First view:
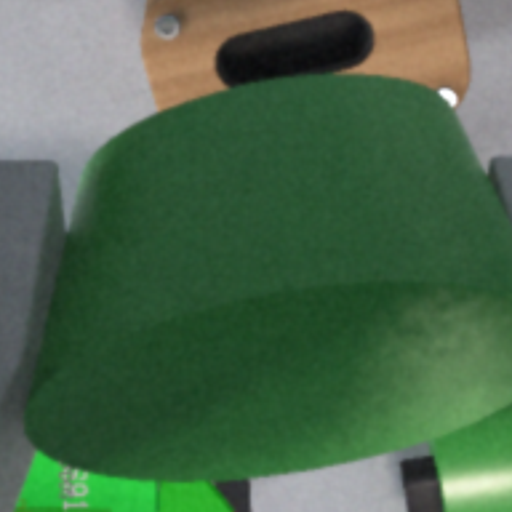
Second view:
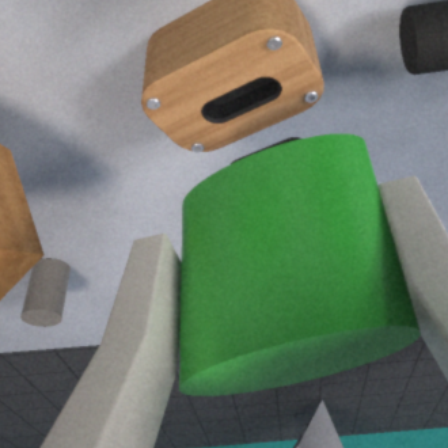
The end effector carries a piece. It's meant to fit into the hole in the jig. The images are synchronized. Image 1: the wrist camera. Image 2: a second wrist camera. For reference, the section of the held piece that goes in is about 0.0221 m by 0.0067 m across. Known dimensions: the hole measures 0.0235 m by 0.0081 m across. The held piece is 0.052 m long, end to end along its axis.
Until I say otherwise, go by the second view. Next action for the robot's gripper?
Move the piece 5.6 mm to the left and 2.6 mm away from the viewer. Then slide it straight in.
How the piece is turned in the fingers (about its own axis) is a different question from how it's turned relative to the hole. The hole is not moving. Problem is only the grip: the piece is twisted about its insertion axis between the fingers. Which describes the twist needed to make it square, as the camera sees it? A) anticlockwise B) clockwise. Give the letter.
B
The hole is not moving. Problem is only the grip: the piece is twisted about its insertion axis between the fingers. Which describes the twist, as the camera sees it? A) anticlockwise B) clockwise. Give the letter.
A
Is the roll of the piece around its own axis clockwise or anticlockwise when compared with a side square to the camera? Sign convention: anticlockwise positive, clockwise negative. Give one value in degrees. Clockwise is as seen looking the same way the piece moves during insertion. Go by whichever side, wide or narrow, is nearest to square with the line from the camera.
23
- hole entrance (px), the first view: (294, 51)
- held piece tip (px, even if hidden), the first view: (263, 128)
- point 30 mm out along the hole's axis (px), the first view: (311, 139)
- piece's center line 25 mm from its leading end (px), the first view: (272, 225)
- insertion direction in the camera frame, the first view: [0.00, -0.35, 0.94]
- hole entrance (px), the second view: (240, 101)
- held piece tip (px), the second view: (266, 156)
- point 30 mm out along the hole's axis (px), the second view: (247, 183)
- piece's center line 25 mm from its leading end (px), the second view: (277, 240)
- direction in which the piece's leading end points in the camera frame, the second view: [-0.06, -0.73, 0.68]
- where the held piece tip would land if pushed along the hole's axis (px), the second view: (259, 92)
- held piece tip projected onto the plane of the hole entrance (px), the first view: (255, 59)
